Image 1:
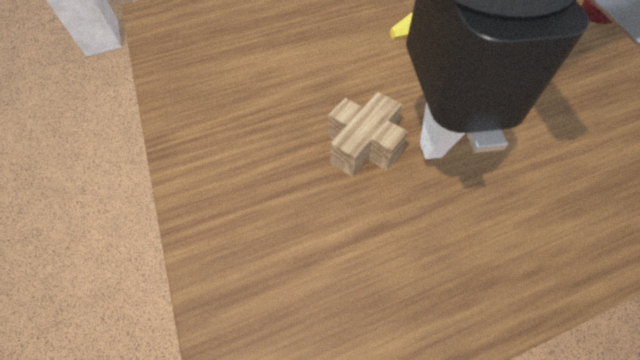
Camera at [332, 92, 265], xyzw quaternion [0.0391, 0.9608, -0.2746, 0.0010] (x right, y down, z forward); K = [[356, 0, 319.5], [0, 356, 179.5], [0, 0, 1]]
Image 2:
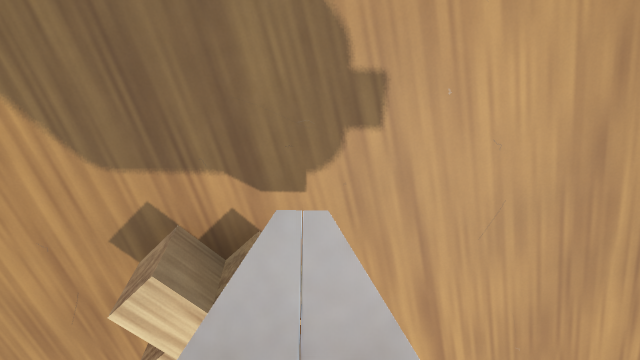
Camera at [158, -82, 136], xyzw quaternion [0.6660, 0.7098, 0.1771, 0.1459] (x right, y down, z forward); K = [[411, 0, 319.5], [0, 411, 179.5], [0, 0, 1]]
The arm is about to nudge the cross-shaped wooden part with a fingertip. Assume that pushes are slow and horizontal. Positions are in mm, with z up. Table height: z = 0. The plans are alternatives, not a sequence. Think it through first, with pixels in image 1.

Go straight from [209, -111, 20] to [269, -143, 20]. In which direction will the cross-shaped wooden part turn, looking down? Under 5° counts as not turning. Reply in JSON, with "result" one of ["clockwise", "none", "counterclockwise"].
Center of mass: [365, 133]
Path: [447, 121] to [374, 101]
Looking along the push, its line passes 37 mm right of the center of mass.
Pushing on the right turns it counterclockwise.
Answer: {"result": "counterclockwise"}

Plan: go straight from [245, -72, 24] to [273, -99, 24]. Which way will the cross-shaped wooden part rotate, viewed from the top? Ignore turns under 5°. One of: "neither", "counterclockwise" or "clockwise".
Center of mass: [365, 133]
Path: [417, 158] to [378, 135]
The line of the push goes through the center of mass.
That leaves almost no lever to turn it.
Answer: neither
